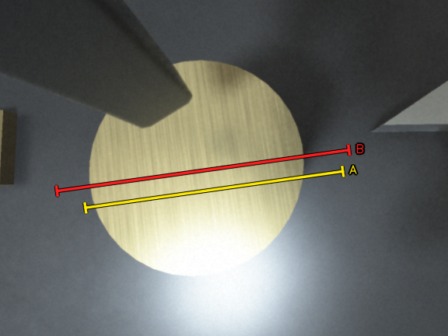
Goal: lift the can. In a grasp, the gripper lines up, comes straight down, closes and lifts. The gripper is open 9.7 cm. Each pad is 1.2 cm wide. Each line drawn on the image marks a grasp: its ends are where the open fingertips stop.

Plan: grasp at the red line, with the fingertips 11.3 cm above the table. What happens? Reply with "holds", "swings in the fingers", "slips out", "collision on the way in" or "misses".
holds
